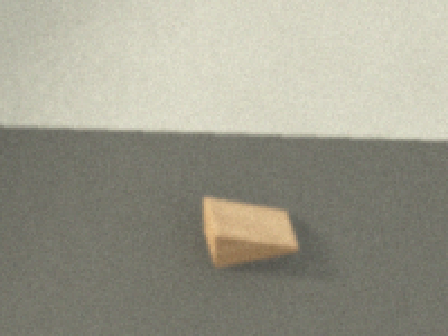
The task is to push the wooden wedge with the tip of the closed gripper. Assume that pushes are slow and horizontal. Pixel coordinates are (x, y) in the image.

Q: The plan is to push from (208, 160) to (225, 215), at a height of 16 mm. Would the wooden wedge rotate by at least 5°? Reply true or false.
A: true
